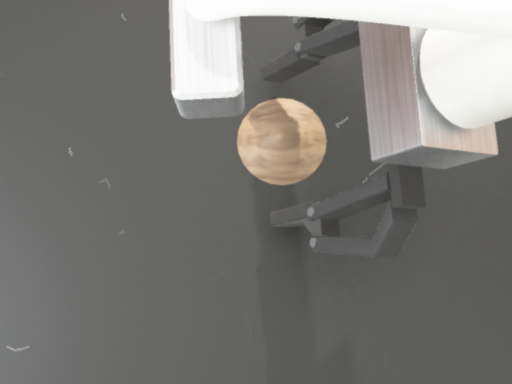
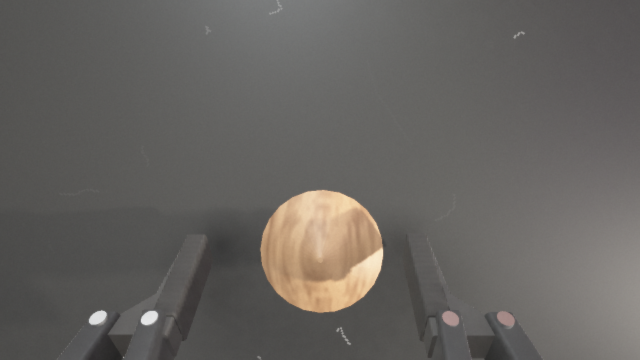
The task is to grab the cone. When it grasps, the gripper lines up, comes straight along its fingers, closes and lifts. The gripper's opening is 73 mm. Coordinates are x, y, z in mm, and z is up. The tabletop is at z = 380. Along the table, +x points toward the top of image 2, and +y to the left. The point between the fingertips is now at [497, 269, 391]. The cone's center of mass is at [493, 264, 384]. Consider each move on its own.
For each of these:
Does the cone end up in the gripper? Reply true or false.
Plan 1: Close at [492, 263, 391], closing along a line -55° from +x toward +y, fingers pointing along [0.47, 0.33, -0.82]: false
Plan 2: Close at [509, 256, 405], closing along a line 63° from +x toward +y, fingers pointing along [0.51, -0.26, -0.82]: false
